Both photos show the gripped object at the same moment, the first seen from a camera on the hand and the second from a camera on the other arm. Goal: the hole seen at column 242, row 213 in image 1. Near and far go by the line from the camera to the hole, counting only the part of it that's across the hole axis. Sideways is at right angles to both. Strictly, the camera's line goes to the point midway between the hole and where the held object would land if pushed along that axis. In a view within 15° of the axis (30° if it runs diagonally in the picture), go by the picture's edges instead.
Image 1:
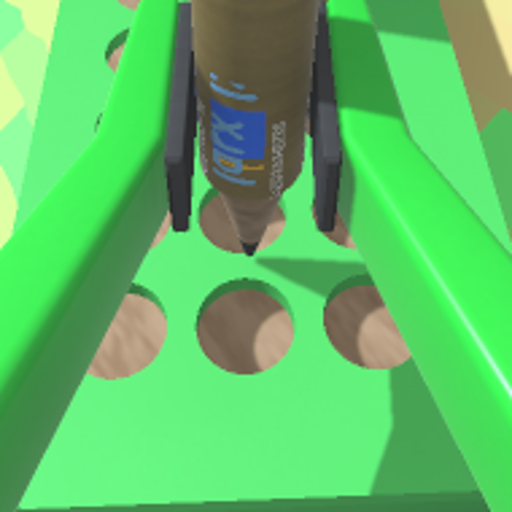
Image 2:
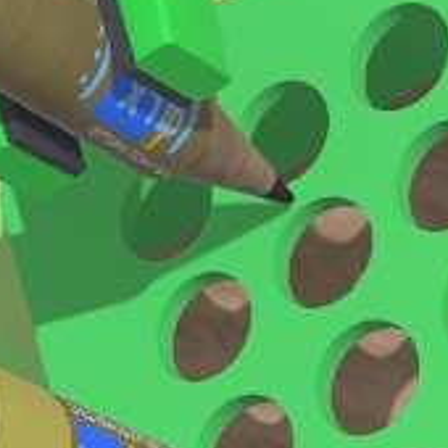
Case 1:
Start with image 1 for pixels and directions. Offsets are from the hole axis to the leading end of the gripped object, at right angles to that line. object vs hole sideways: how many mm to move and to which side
1 mm, left

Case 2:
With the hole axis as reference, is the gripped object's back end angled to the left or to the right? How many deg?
1° right

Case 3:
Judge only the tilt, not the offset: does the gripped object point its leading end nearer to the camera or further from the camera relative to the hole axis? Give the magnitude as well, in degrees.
1° further

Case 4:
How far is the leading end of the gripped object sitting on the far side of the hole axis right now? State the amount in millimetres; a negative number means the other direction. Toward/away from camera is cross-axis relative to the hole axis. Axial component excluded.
-7

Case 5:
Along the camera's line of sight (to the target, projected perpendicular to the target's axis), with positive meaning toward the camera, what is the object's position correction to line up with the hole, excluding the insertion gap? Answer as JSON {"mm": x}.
{"mm": -7}
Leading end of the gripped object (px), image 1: [249, 252]
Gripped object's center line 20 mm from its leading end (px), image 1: [251, 163]
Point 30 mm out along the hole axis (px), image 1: [239, 65]
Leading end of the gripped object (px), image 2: [290, 199]
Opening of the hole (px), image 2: [322, 252]
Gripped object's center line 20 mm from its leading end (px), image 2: [178, 129]
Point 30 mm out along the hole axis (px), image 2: [156, 150]
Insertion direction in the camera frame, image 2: [0.52, 0.31, 0.80]
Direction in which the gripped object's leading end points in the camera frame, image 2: [0.54, 0.32, 0.78]
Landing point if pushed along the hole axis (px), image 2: [297, 203]
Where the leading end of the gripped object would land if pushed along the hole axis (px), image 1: [249, 258]

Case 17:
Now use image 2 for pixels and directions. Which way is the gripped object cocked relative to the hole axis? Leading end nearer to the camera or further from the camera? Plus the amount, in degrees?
1° nearer

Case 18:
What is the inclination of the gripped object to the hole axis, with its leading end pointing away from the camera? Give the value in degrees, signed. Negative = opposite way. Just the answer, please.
-1
